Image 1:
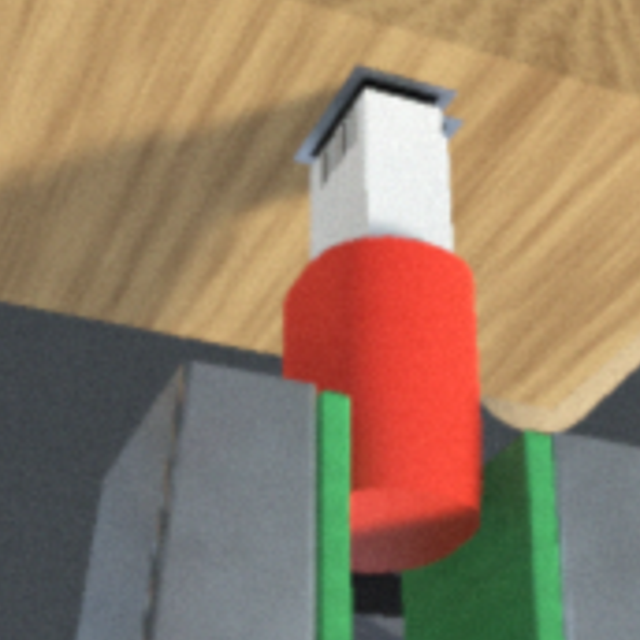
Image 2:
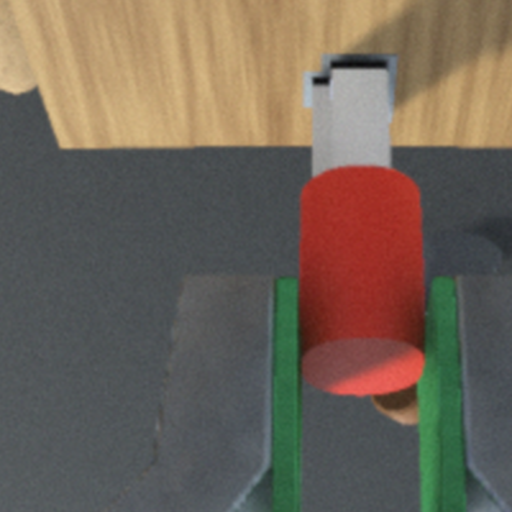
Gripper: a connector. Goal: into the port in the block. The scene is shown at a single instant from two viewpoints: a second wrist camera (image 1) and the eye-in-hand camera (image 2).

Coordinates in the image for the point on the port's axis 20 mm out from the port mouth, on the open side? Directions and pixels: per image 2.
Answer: (360, 230)
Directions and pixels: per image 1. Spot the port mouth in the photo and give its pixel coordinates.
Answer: (373, 126)
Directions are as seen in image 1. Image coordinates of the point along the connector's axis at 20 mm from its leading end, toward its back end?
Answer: (378, 344)
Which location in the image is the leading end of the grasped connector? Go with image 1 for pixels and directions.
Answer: (374, 136)
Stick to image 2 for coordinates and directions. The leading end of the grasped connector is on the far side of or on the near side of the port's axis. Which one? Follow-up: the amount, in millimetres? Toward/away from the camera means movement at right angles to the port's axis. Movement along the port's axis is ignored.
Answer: 0.0 mm
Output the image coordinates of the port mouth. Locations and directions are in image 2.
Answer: (357, 89)
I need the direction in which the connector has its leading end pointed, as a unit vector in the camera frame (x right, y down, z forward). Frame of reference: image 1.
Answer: [0.00, -0.90, 0.44]
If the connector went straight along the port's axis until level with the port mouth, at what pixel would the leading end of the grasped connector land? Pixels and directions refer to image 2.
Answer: (357, 89)
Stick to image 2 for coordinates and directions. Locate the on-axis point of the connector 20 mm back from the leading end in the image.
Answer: (360, 239)
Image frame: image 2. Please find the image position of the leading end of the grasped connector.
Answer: (357, 96)
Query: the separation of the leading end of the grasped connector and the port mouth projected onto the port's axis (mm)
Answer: 1.1
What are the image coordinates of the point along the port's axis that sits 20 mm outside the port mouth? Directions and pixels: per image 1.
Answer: (377, 331)
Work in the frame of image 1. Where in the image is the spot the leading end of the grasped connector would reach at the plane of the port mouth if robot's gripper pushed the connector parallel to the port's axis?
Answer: (373, 126)
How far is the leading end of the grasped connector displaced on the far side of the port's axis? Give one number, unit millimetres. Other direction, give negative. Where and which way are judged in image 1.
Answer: 0.0
